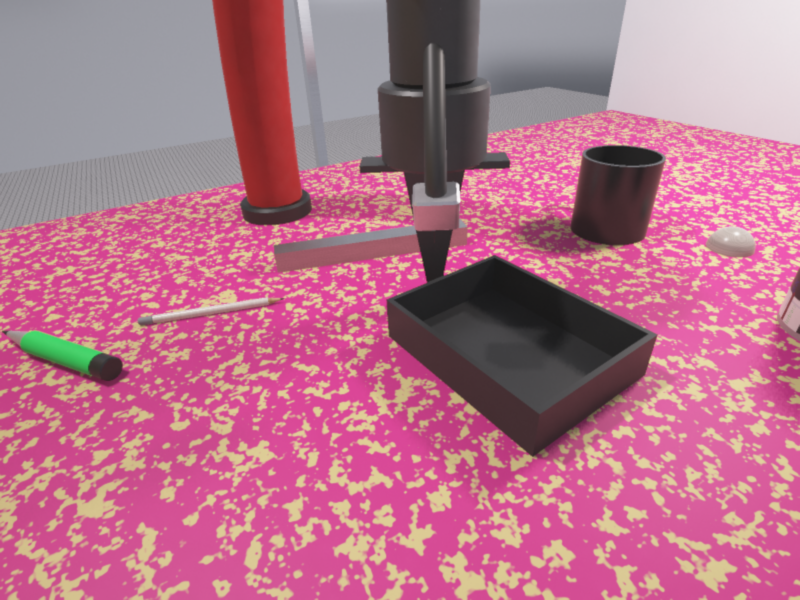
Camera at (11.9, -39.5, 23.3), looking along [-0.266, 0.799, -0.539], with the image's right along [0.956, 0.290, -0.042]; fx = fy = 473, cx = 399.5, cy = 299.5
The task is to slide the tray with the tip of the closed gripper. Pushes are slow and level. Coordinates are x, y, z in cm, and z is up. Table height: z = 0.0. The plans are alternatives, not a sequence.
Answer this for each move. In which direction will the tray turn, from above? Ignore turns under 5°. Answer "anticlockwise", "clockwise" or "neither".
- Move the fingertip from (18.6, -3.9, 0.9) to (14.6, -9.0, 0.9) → clockwise
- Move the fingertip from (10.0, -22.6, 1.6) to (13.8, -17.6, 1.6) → anticlockwise
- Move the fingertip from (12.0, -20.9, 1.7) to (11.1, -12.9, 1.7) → anticlockwise
